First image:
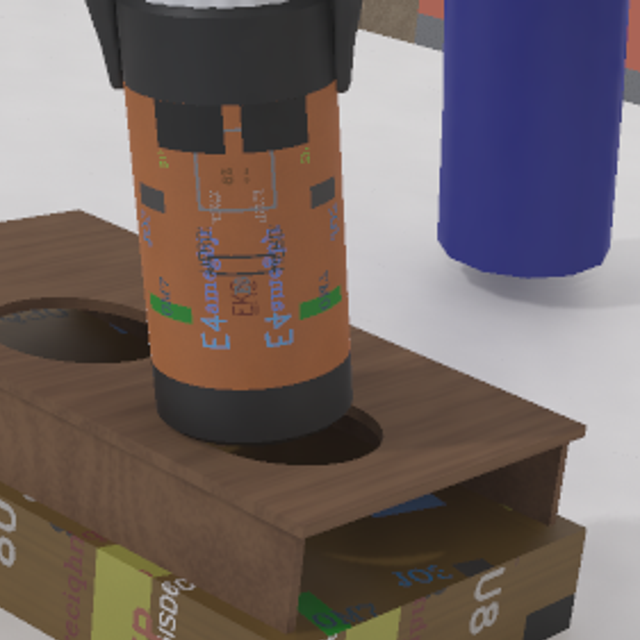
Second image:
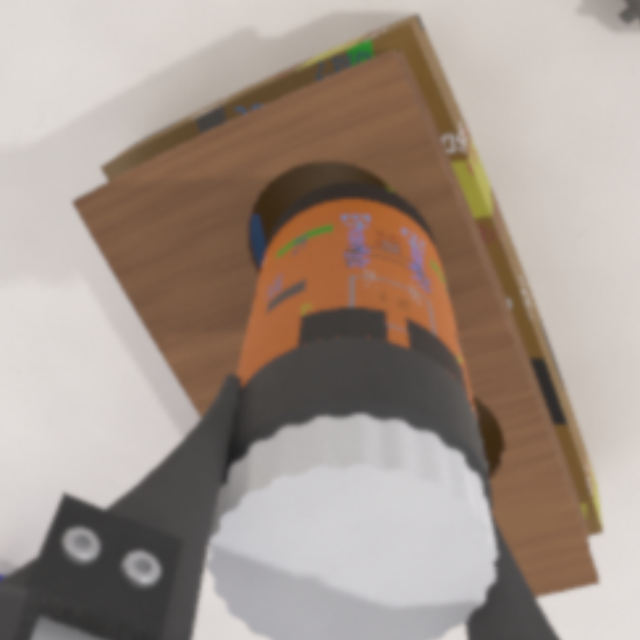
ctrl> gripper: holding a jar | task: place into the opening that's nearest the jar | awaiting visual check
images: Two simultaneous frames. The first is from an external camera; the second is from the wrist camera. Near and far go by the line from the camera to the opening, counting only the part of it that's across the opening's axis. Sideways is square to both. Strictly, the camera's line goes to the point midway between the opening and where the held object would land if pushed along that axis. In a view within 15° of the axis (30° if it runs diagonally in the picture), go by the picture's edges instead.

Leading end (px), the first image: (255,407)
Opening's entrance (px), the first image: (284,424)
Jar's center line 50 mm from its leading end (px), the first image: (242,222)
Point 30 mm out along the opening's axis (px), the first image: (295,315)
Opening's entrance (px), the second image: (330,243)
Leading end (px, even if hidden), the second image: (351,260)
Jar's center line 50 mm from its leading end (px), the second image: (351,349)
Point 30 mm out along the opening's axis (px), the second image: (309,287)
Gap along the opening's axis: 3.8 mm
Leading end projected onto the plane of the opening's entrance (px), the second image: (353,255)
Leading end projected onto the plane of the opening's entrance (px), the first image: (254,421)

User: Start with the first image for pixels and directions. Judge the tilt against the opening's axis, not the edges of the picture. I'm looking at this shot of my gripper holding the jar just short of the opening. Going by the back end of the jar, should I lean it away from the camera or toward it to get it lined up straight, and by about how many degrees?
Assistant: Away from the camera, 3°

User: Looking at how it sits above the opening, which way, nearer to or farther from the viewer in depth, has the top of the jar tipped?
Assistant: Toward the viewer

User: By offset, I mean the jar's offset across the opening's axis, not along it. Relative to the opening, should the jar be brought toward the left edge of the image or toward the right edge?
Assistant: It should be brought toward the right edge.

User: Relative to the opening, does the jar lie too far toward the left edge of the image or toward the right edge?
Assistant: It lies too far toward the left edge.

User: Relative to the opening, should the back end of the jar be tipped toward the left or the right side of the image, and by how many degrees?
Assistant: Toward the right side, 9 degrees

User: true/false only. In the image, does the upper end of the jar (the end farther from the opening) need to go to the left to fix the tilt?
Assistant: false

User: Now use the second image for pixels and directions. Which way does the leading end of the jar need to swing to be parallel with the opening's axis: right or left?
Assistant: Right

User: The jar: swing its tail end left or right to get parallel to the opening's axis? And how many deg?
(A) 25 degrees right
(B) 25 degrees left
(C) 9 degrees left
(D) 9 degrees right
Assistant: C
